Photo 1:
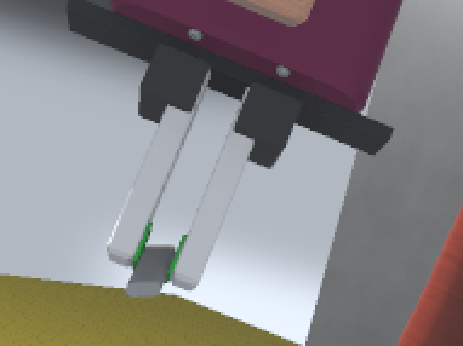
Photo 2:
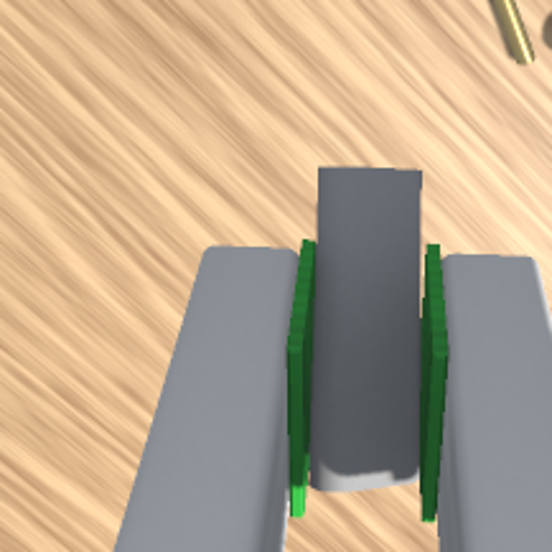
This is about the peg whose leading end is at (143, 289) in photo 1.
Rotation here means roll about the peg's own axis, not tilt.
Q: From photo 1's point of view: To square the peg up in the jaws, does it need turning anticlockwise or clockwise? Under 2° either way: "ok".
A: Clockwise
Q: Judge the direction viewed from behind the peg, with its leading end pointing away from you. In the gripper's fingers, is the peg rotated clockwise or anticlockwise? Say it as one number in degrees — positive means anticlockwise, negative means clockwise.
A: -28
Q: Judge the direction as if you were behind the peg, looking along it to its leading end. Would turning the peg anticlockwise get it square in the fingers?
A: Yes
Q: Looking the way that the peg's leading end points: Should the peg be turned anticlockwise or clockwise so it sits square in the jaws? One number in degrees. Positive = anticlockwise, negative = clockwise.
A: +28
